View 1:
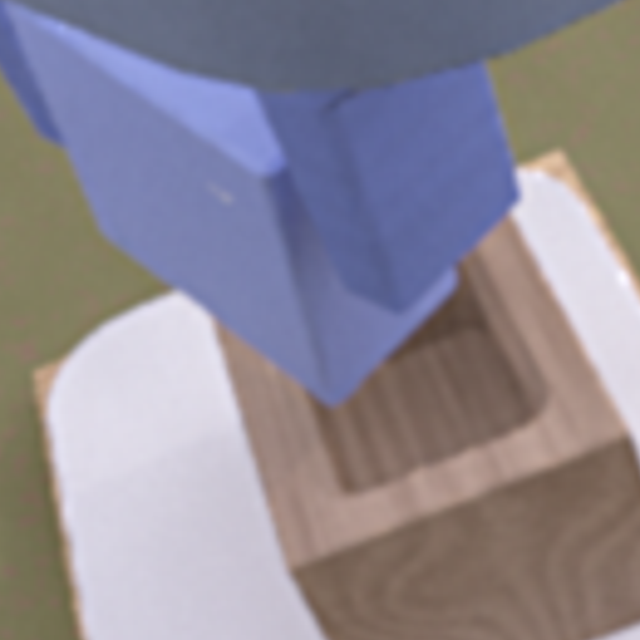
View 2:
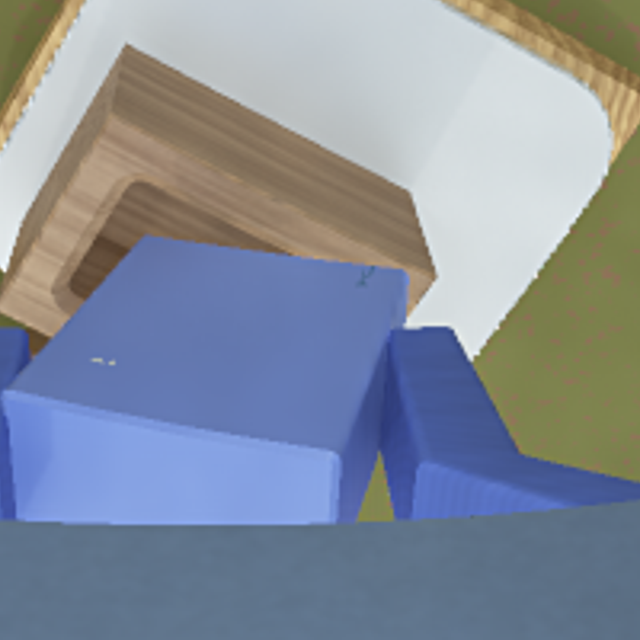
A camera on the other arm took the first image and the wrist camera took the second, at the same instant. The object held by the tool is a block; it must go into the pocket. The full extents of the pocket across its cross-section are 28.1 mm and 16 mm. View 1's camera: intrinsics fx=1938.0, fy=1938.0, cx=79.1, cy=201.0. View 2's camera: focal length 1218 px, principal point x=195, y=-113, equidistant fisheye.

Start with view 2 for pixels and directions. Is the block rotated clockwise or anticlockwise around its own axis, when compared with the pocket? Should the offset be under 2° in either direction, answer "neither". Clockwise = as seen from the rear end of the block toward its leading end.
Anticlockwise
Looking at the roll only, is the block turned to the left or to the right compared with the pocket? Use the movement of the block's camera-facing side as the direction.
Left
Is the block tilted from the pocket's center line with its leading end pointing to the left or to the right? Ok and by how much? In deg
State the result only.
Right, 17°
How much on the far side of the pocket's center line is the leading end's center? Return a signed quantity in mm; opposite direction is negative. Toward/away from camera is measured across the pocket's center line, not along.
-3.4
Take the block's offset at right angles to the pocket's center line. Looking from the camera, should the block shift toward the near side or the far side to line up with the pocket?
Far side
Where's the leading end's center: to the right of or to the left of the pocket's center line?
Right
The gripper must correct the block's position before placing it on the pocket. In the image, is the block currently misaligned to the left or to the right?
To the right
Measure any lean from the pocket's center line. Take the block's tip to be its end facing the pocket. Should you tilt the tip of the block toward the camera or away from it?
toward
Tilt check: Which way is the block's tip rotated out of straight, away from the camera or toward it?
The tip is rotated 4° away from the camera.
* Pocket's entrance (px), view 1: x=385, y=330
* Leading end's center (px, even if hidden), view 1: x=273, y=257
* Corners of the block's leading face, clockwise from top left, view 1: x=107, y=231, x=219, y=125, x=452, y=284, x=334, y=404
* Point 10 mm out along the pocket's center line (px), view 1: x=347, y=243
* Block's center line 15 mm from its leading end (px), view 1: x=240, y=148
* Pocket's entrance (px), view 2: x=214, y=299
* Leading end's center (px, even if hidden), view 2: x=270, y=316
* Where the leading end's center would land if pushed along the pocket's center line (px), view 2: x=266, y=270
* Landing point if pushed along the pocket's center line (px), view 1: x=310, y=334
